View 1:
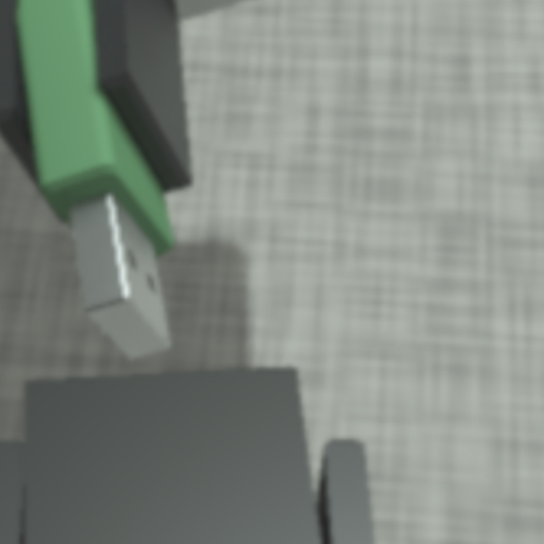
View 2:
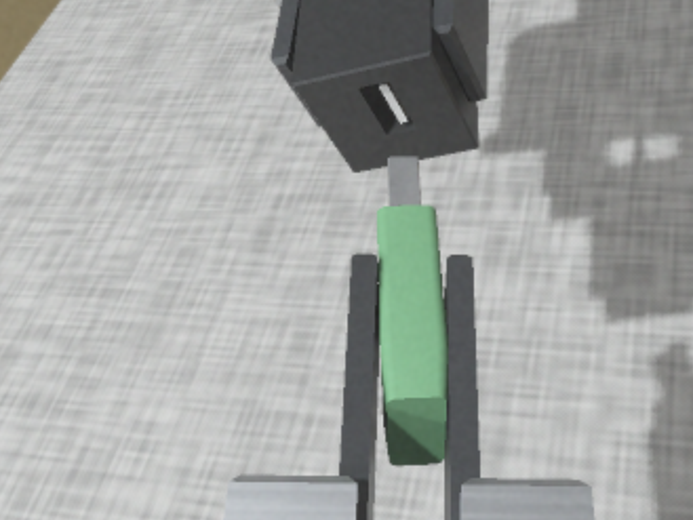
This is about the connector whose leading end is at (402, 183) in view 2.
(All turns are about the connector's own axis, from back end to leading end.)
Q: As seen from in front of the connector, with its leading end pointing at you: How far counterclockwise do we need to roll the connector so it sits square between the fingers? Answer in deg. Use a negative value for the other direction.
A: 0

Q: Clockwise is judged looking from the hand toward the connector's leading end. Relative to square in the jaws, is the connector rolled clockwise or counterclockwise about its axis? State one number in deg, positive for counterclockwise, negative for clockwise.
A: 0
